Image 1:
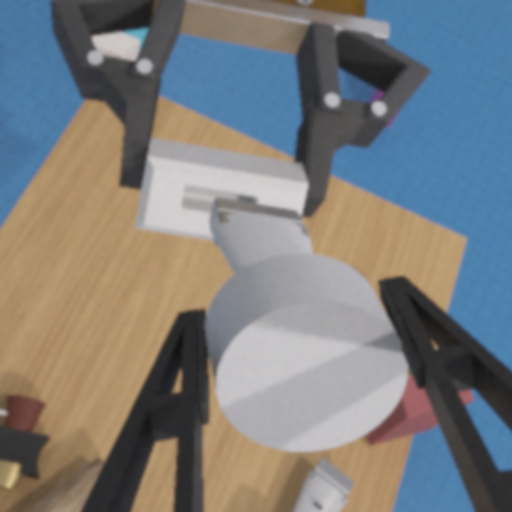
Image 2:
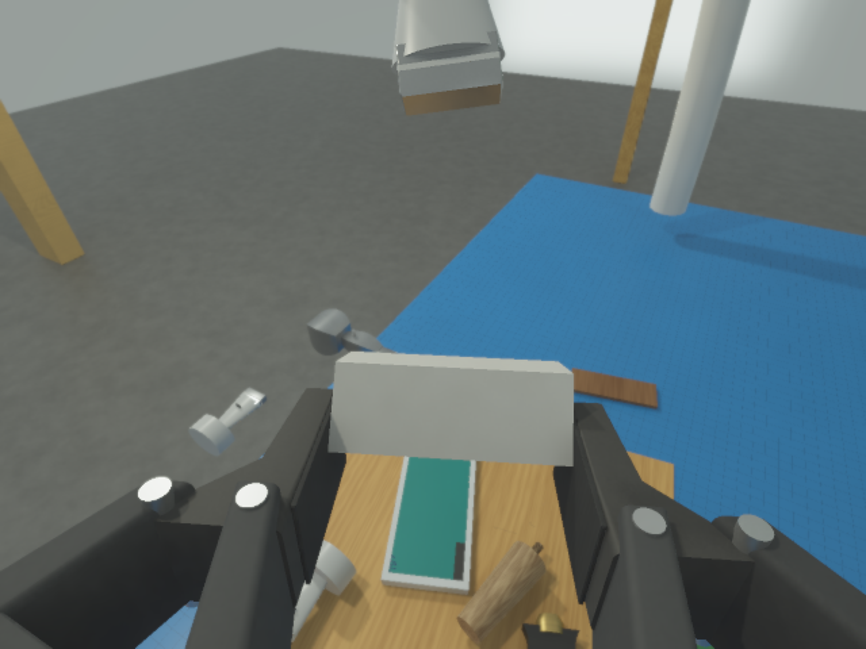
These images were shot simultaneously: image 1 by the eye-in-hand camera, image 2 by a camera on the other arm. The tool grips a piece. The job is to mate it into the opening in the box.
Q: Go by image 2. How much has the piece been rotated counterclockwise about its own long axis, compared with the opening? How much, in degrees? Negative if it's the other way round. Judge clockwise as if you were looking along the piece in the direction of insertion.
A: -3
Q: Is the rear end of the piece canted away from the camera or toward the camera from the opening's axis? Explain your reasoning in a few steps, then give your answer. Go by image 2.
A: Tip at (452, 100)
20 mm back along its center line: (443, 16)
If it were straight, that would be at (456, 11)
The difference has a component of 5.0 px away from the camera
At about 3.89 px/mm, that's 5.0 / 3.89 = 1.3 mm
Its rear end leans asin(1.3 / 20) = 4° that way, so its tip points toward the camera
So: Away
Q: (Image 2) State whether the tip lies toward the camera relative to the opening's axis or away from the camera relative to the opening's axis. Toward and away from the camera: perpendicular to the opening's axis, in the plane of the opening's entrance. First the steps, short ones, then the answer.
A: Image 2: tip at (452, 100), opening at (459, 359)
Image 1: tip at (253, 214), opening at (218, 203)
Let g be the gap along the axis, d the offset away from image 2's camera, and s the offset to the right in image 2
s ≈ -4.1 mm
In image 2 it looks 51.0 mm out along the axis: 1.0 g - 0.09 d = 51.0
In image 1 it looks 2.8 mm out along the axis: 0.37 g + 0.91 d - 0.2 s = 2.8
Solving: g = 49.4 mm, d = -17.9 mm
So: Toward
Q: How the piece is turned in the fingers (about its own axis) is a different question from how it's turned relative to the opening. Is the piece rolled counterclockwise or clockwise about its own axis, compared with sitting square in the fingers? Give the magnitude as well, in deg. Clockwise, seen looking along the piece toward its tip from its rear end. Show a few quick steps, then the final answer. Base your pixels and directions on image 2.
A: Across its tip, its midline runs from (404, 106) to (500, 94)
Square in the fingers, that would run from (405, 93) to (495, 107)
So it's rolled about 23° clockwise
So: 23° clockwise
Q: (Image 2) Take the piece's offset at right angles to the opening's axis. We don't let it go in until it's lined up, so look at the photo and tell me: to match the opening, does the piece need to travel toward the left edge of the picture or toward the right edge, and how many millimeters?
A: Toward the right edge, 4.1 mm
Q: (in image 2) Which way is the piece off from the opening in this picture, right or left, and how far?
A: Left, 4.1 mm
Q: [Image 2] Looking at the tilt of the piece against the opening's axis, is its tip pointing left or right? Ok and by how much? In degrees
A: 8° right
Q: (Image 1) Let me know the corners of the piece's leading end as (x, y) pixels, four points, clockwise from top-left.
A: (216, 196), (295, 209), (289, 232), (209, 219)
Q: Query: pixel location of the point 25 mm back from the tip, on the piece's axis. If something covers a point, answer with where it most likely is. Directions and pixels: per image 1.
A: (274, 271)
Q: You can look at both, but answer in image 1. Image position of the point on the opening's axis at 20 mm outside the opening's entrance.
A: (219, 231)
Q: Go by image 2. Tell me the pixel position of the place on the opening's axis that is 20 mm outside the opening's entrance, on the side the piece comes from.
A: (463, 270)
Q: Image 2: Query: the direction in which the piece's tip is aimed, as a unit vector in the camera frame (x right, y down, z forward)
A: [0.08, 0.97, -0.23]
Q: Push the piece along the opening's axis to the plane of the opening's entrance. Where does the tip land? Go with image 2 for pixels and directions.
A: (439, 349)
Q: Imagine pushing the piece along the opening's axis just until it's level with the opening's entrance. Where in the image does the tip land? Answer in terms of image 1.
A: (243, 147)
